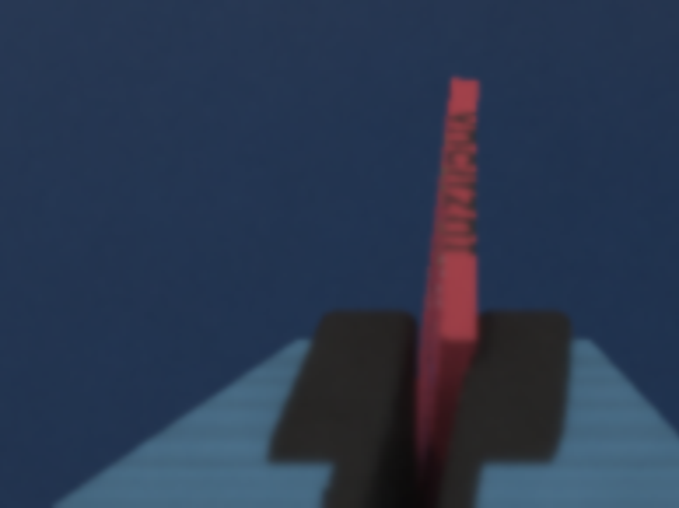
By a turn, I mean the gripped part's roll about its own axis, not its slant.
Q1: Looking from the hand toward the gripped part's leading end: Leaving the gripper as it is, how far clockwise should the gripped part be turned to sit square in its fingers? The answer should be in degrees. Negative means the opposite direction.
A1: -7

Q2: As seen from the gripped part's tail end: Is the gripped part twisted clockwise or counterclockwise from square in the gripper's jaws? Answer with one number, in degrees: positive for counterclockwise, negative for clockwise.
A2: -7

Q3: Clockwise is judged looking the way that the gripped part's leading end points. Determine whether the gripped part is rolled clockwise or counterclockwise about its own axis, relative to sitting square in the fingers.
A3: clockwise

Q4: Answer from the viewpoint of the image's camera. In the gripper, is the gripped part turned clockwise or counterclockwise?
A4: clockwise
